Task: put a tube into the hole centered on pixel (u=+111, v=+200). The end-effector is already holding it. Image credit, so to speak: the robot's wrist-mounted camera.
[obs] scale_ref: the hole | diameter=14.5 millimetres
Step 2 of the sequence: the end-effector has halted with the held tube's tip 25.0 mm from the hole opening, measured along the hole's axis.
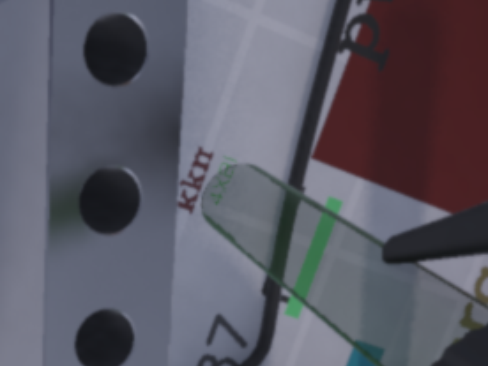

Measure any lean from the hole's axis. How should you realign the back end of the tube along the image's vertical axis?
Tilt it up
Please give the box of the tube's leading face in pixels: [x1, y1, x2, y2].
[202, 165, 266, 227]
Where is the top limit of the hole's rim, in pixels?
[114, 167]
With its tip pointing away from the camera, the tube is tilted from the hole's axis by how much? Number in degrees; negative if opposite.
10
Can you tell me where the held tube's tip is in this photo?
[234, 197]
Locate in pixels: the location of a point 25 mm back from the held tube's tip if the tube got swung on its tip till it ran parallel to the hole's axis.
[329, 200]
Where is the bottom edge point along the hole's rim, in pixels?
[107, 234]
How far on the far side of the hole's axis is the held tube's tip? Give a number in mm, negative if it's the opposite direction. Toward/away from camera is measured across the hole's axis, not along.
13
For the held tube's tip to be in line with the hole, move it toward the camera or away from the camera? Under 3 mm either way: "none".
Toward
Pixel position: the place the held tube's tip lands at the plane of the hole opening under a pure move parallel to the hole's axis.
[164, 194]
